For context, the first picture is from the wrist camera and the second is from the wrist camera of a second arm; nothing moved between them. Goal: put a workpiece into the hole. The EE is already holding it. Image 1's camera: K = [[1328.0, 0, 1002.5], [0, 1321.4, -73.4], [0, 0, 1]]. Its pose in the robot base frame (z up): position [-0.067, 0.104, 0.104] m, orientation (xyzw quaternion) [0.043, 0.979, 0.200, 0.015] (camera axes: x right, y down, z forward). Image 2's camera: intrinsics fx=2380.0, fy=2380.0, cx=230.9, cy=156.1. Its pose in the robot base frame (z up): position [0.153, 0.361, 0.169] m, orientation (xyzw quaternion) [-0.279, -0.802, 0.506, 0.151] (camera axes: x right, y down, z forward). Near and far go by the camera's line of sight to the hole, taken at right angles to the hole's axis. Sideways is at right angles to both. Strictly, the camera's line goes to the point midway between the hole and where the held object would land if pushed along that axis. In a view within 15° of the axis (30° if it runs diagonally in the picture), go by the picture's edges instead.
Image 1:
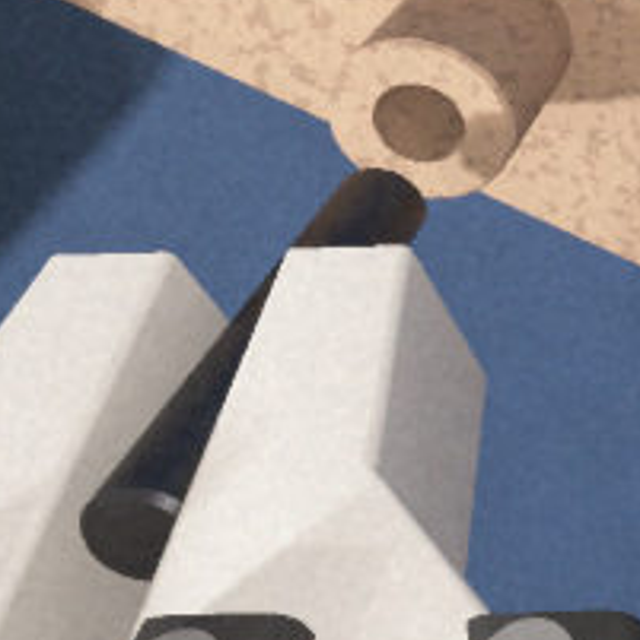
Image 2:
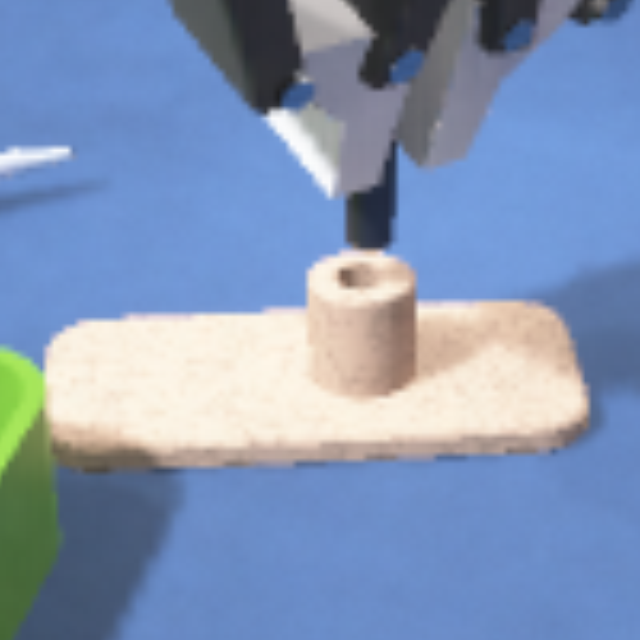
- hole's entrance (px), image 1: [419, 123]
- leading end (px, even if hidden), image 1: [383, 202]
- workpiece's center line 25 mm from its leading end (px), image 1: [192, 467]
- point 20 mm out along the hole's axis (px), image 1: [282, 295]
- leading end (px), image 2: [369, 241]
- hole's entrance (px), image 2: [361, 276]
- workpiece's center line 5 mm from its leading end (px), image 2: [370, 206]
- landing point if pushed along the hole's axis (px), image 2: [370, 285]
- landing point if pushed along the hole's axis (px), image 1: [420, 153]

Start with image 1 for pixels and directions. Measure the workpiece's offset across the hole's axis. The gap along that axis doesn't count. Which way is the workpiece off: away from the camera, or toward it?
away

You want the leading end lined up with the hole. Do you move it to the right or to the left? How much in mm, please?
left, 1.4 mm

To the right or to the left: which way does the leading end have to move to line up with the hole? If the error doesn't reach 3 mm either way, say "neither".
neither

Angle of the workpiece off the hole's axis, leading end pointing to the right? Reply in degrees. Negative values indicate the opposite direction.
-1

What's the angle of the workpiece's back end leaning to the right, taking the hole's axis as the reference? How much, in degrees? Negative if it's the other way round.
1

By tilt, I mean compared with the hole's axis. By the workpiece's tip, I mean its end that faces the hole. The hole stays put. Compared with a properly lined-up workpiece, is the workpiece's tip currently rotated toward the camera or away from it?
The tip is rotated 2° away from the camera.

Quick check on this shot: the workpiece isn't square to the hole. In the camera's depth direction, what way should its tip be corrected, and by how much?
Toward the camera, 2°

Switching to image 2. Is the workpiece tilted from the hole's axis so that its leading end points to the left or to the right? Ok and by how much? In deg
left, 1°

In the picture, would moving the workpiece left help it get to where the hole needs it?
Yes

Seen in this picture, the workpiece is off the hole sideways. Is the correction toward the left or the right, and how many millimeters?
Toward the left, 1.2 mm
